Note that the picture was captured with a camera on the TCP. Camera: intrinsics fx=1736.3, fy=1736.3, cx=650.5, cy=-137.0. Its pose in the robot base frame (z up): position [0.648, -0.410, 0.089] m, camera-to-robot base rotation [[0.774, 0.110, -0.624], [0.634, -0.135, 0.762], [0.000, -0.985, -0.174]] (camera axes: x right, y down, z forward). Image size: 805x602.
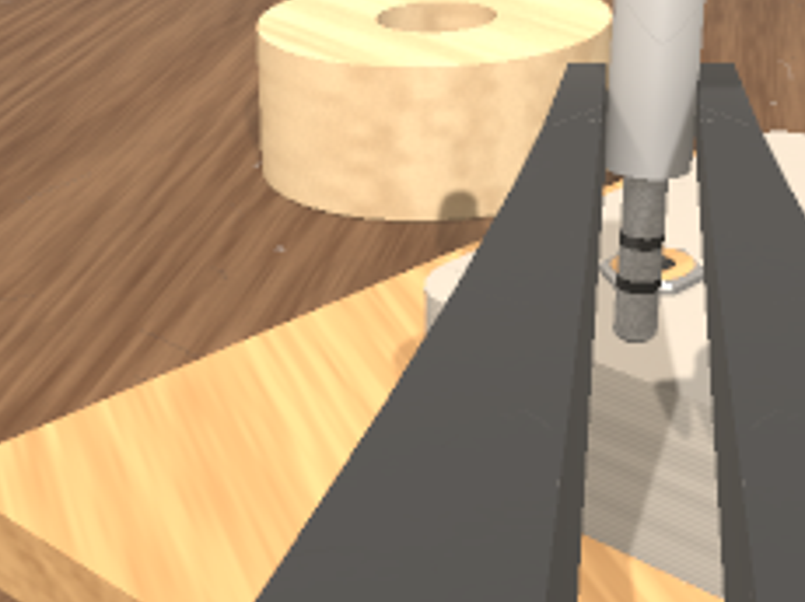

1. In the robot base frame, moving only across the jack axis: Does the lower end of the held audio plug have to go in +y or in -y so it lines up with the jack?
+y

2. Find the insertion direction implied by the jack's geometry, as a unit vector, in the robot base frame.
[0.00, 0.00, -1.00]

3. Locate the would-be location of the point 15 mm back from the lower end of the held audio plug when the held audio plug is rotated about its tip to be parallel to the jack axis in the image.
(634, 156)

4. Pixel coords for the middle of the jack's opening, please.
(653, 263)

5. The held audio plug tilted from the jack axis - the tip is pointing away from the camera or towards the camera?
Towards

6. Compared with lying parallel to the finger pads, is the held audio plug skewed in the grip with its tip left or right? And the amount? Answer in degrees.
4° left

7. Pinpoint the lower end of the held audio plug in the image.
(634, 337)

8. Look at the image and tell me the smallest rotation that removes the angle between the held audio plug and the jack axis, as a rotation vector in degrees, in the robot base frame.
[5, -1, 0]

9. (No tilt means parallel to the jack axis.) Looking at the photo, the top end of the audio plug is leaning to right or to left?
right

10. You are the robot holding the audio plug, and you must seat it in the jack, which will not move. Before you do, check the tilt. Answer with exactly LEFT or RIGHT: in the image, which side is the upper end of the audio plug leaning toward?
RIGHT

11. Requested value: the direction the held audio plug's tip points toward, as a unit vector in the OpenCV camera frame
[-0.07, 0.99, 0.12]

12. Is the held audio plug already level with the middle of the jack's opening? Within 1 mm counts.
No

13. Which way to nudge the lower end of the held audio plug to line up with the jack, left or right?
Right

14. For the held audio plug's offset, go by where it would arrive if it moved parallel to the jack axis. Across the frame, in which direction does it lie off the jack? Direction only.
left

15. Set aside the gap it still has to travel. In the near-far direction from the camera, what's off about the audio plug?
It's too near the camera.
